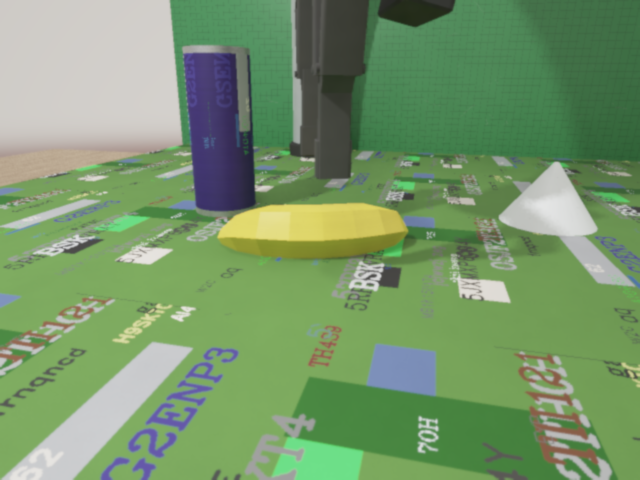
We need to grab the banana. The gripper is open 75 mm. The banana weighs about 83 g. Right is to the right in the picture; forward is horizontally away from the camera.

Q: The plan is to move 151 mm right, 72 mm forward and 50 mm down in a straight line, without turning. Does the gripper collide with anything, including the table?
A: No.
